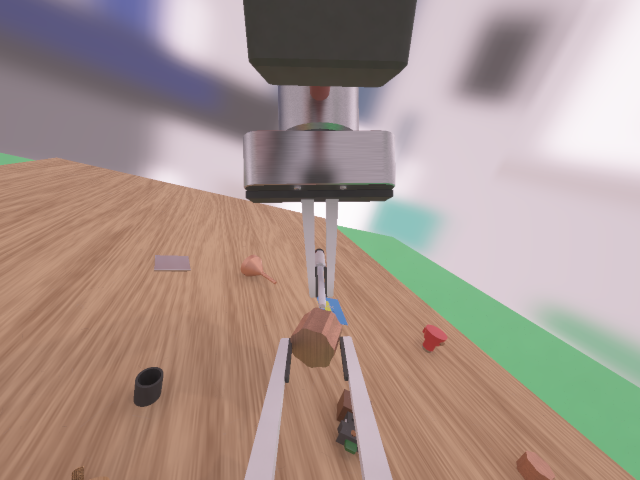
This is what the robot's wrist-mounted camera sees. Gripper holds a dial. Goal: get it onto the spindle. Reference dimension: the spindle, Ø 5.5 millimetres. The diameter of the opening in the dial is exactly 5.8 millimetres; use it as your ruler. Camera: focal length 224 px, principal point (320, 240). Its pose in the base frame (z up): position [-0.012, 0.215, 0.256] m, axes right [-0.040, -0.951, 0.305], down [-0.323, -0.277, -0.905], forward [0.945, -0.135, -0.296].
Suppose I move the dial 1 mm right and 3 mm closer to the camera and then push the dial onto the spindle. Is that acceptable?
Not yet. Swing the dial's rear end 19 degrees right and 5 degrees farther from the camera, pivoting on its leading end. Then make that move, and slide it straight on.
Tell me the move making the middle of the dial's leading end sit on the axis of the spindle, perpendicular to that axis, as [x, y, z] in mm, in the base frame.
[-0.1, 0.2, 3.0]
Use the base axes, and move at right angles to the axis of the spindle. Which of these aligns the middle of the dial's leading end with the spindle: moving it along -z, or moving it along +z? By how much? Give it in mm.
+z, 3 mm
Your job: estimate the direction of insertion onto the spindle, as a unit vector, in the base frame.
[1.00, 0.00, 0.04]
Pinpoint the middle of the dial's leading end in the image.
(322, 325)
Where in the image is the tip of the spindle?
(322, 306)
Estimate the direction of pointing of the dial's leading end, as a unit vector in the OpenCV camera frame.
[0.30, -0.28, 0.91]
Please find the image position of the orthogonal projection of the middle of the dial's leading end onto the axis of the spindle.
(323, 321)
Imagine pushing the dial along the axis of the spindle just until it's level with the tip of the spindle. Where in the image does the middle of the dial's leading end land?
(321, 309)
